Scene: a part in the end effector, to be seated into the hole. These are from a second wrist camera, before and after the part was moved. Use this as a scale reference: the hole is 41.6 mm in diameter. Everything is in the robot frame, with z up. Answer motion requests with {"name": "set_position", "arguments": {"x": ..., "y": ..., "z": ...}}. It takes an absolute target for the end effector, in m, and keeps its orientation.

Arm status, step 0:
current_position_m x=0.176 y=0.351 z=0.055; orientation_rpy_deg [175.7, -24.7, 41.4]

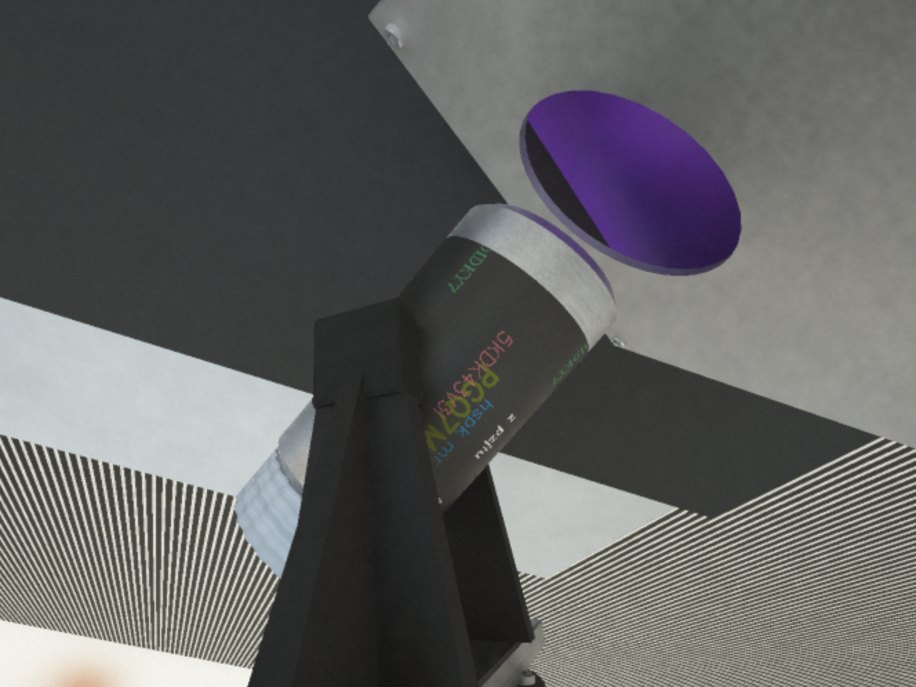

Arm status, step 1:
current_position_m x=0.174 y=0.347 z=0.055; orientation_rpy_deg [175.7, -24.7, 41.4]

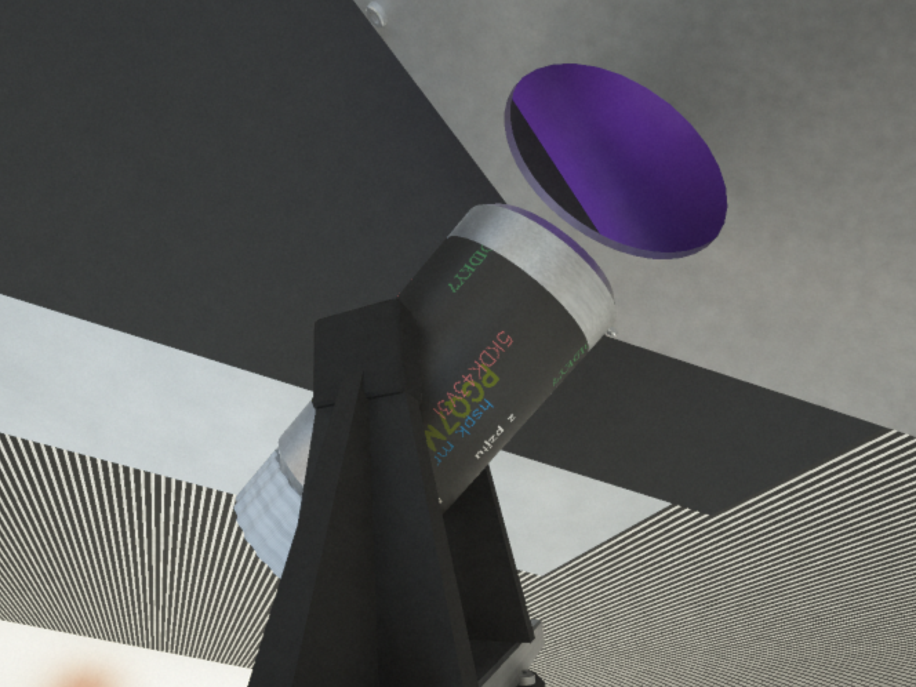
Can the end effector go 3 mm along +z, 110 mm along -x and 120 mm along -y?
{"name": "set_position", "arguments": {"x": 0.064, "y": 0.227, "z": 0.058}}
